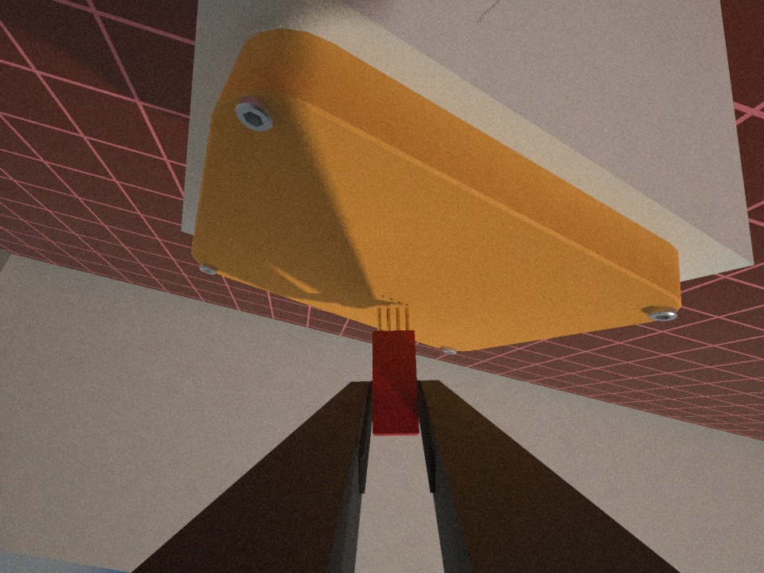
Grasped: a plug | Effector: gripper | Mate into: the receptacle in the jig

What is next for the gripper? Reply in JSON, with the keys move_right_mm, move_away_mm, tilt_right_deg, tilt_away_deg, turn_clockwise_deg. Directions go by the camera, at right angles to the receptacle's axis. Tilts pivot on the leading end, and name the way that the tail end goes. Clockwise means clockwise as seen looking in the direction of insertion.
{"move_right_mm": -0.2, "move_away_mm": -0.8, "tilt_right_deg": -12, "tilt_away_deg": 5, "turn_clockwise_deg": 29}
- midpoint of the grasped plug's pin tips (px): (393, 308)
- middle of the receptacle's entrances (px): (394, 300)
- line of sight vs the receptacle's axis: 71°
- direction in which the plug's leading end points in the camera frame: [-0.01, -0.90, 0.43]
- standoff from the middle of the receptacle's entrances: 2.0 mm
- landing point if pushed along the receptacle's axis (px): (394, 301)
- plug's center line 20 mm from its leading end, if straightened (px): (378, 380)
